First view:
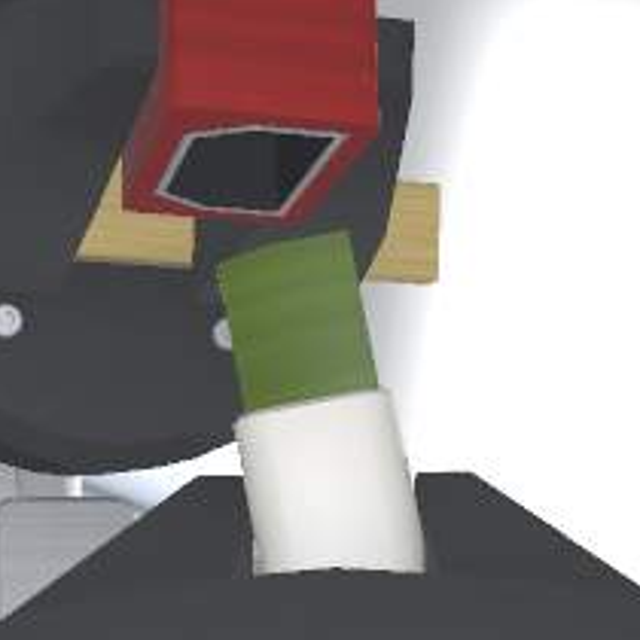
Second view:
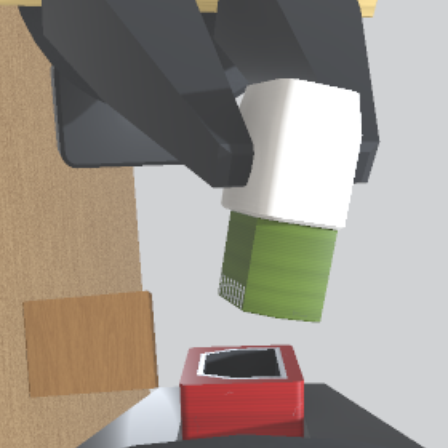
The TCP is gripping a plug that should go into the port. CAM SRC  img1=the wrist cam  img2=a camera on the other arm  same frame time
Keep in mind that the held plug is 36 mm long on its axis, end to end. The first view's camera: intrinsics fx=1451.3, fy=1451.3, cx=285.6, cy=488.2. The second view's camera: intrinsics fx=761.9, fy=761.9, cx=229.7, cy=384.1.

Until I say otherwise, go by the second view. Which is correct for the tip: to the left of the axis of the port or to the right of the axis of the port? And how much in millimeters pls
4.2 mm right

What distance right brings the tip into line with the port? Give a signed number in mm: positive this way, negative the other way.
-4.2

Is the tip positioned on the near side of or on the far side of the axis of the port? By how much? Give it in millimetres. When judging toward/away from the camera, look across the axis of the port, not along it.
0.3 mm to the far side

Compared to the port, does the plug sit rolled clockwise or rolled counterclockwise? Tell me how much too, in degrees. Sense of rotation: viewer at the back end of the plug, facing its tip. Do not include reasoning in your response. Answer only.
17 degrees counterclockwise

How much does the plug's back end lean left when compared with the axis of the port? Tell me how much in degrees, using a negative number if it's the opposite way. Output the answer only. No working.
-11

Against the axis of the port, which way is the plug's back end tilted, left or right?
Right
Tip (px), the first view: [283, 269]
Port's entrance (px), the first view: [241, 171]
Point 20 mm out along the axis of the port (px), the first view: [243, 367]
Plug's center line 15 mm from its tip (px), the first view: [312, 415]
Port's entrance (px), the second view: [241, 362]
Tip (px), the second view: [263, 306]
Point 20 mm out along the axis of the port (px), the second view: [238, 248]
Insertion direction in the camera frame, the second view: [0.03, 0.97, 0.26]
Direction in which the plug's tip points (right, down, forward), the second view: [-0.16, 0.95, 0.26]
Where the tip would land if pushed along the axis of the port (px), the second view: [264, 361]
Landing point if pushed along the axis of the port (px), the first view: [282, 174]

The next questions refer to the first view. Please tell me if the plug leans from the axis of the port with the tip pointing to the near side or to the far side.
Near side

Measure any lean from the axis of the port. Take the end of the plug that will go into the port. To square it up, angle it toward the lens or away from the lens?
Away from the lens

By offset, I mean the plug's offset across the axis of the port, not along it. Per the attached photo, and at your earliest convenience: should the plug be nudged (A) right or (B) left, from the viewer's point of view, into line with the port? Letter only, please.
B
